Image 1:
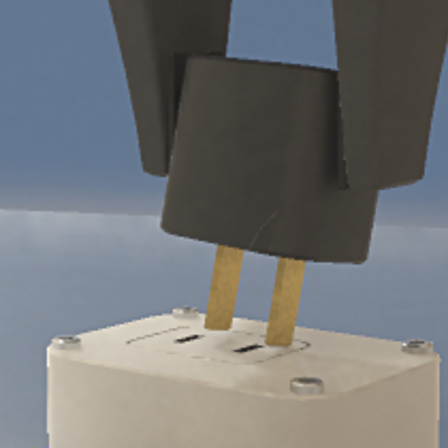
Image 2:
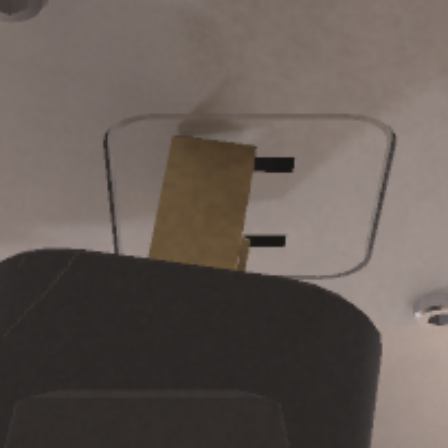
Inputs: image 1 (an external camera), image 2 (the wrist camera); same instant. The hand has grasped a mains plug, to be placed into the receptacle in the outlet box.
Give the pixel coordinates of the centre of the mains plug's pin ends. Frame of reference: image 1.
(247, 337)
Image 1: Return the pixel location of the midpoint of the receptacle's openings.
(217, 343)
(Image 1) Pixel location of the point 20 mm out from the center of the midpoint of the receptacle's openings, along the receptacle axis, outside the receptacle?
(217, 230)
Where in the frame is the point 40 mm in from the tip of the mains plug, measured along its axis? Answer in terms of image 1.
(285, 109)
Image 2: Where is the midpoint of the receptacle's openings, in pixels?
(246, 204)
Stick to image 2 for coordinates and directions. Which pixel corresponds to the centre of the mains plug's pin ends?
(213, 191)
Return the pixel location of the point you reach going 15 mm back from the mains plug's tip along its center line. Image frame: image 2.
(183, 357)
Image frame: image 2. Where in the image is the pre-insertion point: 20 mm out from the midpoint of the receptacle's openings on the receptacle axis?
(248, 435)
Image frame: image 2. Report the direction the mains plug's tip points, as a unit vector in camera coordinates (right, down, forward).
[0.15, -0.89, 0.43]
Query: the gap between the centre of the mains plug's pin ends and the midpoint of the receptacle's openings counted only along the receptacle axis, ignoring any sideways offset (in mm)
1.2 mm
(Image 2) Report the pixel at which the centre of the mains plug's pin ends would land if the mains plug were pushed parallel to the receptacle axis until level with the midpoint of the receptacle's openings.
(213, 178)
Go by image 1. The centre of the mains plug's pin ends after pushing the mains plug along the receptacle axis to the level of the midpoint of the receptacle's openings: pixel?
(247, 344)
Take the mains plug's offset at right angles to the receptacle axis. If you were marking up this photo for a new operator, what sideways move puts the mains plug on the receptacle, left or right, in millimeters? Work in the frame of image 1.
Left, 5.0 mm
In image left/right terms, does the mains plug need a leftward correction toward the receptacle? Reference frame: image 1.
Yes
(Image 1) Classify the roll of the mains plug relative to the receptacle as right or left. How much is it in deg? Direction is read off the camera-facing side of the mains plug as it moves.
0°
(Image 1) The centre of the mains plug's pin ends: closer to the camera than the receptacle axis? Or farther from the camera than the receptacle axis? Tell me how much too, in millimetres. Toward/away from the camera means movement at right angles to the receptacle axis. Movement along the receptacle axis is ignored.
closer, 0.2 mm
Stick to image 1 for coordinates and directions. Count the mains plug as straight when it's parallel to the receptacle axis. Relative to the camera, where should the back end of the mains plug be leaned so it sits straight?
Toward the camera
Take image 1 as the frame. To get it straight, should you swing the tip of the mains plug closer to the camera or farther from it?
farther
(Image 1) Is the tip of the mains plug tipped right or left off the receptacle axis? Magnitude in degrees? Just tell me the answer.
left, 9°
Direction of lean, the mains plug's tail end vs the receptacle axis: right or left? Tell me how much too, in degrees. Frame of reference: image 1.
right, 9°
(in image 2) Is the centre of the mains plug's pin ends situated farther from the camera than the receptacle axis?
no
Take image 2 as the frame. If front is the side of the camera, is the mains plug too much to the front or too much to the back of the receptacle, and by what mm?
Too much to the front, 4.3 mm.
